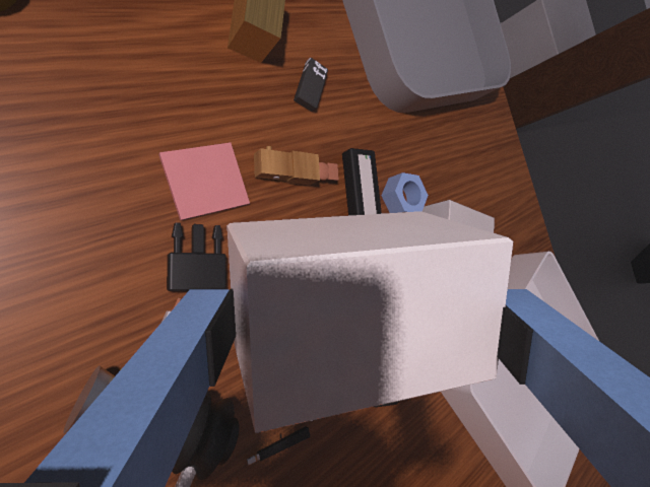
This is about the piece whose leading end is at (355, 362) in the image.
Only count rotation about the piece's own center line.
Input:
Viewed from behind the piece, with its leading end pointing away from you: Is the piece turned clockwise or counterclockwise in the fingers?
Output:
Counterclockwise

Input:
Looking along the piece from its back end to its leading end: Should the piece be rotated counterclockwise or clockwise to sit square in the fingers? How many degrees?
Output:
Clockwise, 18°

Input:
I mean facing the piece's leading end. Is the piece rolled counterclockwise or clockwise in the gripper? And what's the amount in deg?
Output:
Clockwise, 18°
